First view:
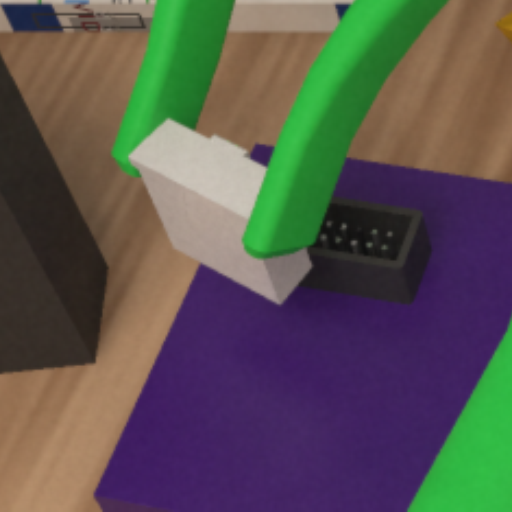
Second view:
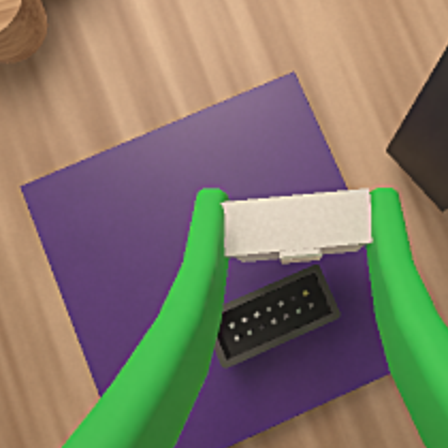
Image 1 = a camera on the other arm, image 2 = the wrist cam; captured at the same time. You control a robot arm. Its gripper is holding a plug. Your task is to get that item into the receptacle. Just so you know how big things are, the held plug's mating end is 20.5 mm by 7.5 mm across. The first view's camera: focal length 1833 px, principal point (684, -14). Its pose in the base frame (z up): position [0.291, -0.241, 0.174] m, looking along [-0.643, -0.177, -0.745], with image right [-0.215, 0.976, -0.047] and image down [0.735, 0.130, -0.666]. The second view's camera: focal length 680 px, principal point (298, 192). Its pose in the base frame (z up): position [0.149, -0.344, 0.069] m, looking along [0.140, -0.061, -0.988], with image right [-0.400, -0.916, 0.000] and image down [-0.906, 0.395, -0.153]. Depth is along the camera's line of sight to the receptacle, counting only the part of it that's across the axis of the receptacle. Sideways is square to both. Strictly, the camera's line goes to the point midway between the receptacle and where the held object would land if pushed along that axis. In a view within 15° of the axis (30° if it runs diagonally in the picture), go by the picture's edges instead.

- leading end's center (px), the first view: (243, 258)
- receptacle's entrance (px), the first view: (339, 227)
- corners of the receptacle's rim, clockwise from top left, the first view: (284, 195), (413, 216), (396, 260), (265, 239)
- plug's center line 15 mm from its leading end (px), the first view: (219, 199)
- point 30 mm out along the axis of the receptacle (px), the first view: (300, 107)
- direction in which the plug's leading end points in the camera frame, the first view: [0.05, 0.67, 0.74]
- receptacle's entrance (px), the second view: (271, 315)
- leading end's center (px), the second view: (297, 235)
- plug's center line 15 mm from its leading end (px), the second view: (297, 227)
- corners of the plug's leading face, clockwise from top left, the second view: (239, 220), (352, 210), (356, 251), (243, 262)
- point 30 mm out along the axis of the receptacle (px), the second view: (262, 321)
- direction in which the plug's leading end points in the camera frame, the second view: [0.00, 0.15, 0.99]
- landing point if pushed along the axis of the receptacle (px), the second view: (297, 238)
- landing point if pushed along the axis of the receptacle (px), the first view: (250, 277)
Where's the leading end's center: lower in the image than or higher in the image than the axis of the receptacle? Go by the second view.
higher
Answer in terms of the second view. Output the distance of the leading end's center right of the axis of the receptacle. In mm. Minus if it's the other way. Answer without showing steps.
5.0
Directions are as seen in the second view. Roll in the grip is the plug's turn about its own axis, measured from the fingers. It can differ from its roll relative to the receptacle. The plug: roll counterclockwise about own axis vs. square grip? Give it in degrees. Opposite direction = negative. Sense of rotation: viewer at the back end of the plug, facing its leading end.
5.1
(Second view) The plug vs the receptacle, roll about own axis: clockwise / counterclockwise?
clockwise
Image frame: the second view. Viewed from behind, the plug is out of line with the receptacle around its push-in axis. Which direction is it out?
Clockwise
